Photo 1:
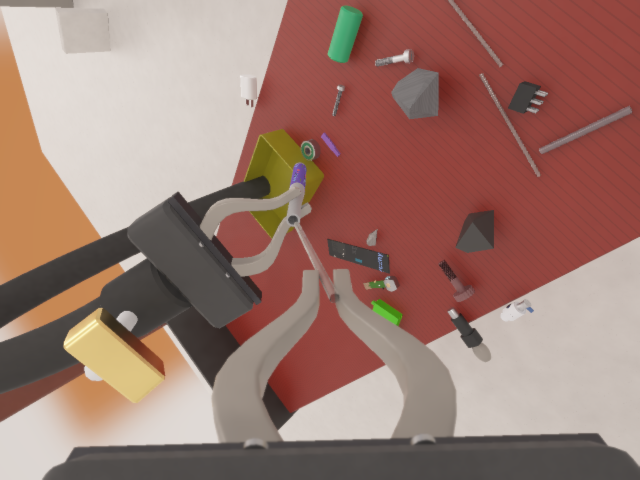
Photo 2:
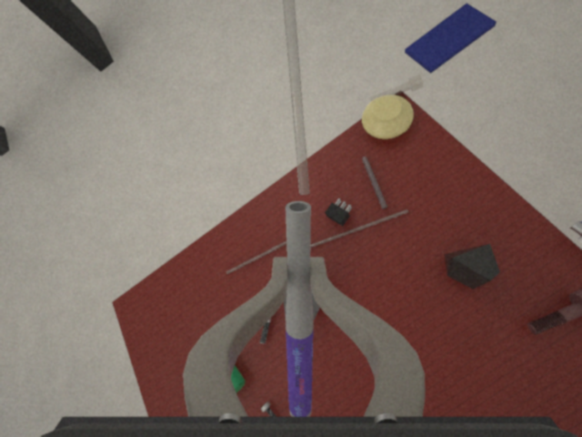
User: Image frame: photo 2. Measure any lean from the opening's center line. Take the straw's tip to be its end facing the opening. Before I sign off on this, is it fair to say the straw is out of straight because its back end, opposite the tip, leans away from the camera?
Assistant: Yes
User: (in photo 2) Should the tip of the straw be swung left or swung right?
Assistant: It should be swung left.
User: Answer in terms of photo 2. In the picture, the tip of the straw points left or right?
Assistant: right
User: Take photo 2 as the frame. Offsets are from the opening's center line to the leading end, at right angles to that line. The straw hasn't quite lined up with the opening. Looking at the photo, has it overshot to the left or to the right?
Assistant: It has overshot to the right.
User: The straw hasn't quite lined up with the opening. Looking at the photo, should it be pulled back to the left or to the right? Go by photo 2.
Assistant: It should be pulled back to the left.
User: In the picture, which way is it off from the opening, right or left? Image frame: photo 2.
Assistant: right
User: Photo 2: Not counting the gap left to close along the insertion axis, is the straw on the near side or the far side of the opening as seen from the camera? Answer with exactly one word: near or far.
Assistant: far
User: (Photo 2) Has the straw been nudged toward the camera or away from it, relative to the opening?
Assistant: Away from it
